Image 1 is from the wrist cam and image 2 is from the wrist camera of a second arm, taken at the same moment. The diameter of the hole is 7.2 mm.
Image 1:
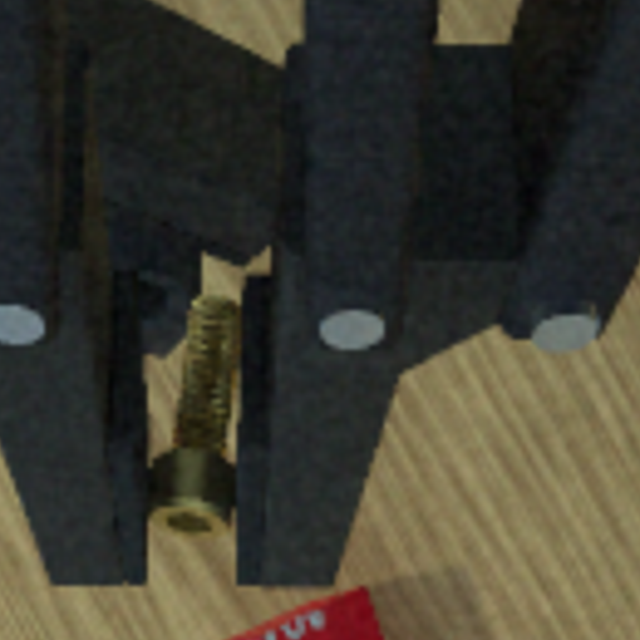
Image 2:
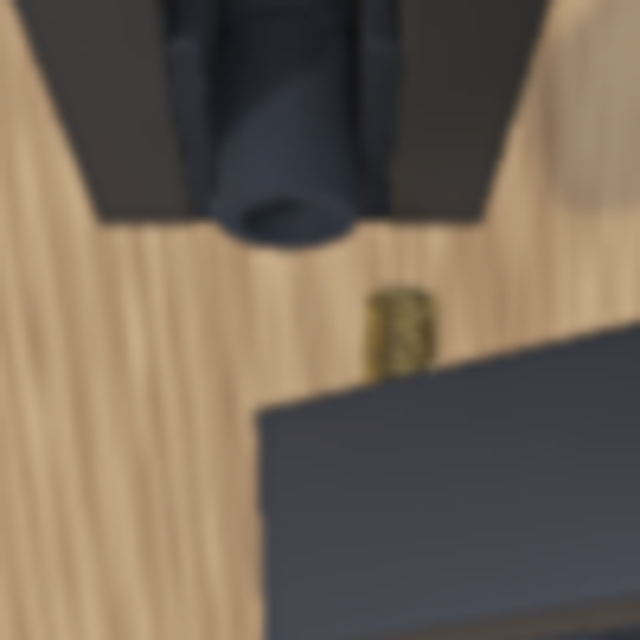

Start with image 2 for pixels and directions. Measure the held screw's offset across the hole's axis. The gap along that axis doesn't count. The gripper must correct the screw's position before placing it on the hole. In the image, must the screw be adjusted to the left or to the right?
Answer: To the left

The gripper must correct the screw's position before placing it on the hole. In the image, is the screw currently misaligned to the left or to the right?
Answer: To the right

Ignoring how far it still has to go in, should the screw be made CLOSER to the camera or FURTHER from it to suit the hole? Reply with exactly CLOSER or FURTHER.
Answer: CLOSER

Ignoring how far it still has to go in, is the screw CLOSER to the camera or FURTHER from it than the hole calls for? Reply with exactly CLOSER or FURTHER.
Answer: FURTHER
